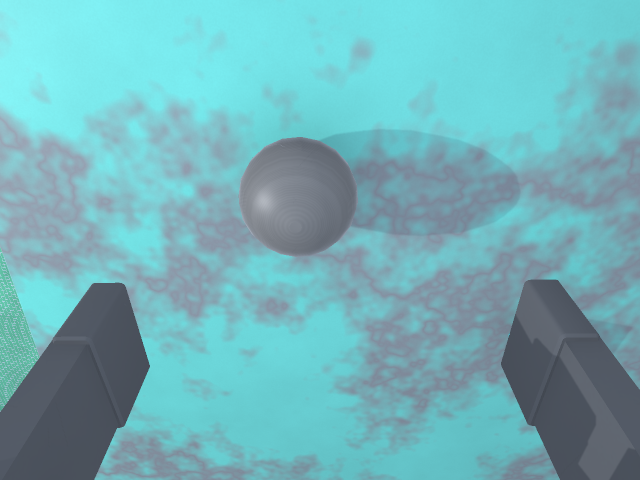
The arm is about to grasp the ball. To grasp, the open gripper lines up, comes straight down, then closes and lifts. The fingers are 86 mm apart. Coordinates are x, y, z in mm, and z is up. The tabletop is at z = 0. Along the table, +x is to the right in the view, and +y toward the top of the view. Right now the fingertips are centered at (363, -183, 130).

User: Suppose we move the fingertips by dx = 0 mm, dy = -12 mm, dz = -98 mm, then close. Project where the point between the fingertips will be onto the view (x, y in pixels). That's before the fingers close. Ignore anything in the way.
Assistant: (322, 190)

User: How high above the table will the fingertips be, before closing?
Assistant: 31 mm

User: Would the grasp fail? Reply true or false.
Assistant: false

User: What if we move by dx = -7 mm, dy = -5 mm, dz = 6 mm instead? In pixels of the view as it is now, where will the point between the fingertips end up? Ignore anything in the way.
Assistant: (295, 363)

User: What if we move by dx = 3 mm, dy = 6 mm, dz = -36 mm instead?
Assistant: (334, 226)

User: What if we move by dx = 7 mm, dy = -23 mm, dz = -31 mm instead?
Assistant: (343, 312)
